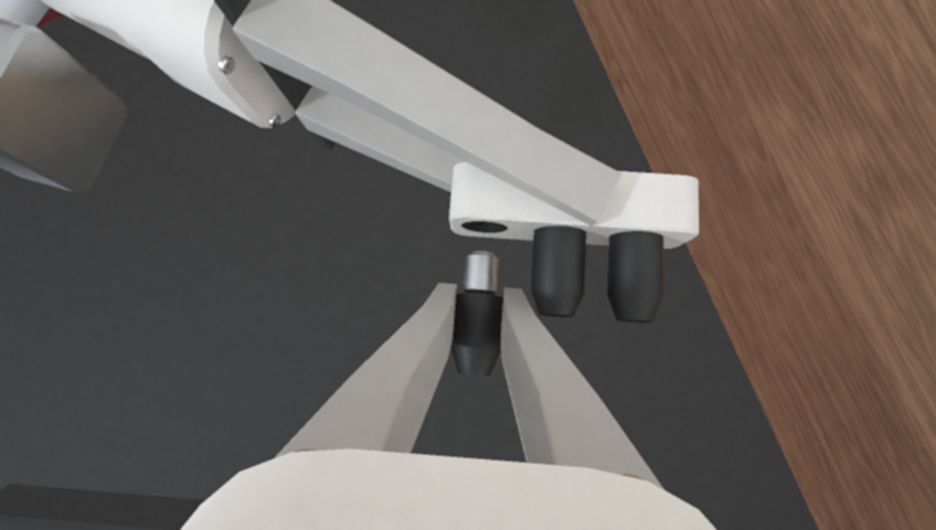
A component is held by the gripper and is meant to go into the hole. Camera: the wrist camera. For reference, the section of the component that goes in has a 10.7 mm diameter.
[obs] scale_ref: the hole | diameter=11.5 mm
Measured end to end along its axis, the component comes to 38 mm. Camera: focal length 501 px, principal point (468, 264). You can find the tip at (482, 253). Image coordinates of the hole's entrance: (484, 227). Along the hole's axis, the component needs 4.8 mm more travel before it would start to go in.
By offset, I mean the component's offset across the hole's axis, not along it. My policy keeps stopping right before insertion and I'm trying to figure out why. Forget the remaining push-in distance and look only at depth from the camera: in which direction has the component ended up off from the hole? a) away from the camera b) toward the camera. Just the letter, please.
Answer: a
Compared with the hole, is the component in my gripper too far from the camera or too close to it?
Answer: It's too far from the camera.
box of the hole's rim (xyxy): [465, 221, 503, 231]
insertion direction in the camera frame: [0.07, -0.98, 0.17]
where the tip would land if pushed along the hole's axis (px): (483, 238)
